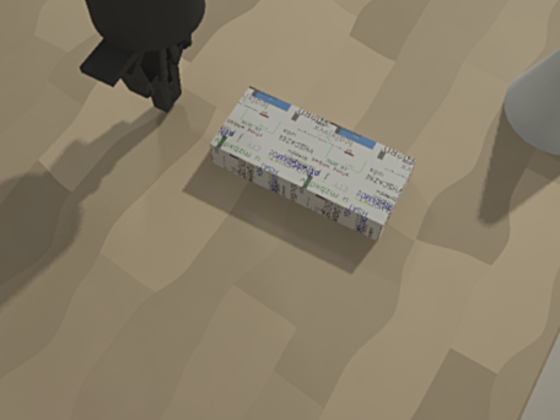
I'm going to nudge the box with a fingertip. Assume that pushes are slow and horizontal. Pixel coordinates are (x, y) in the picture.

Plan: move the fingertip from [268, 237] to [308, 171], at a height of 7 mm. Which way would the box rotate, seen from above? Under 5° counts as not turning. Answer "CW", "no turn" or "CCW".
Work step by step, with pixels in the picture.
In the picture, it goes mostly up.
The center of mass is at [311, 161].
The push's line passes through the center of mass.
Pushing up, through the center of mass, slides it with almost no turn.
Answer: no turn
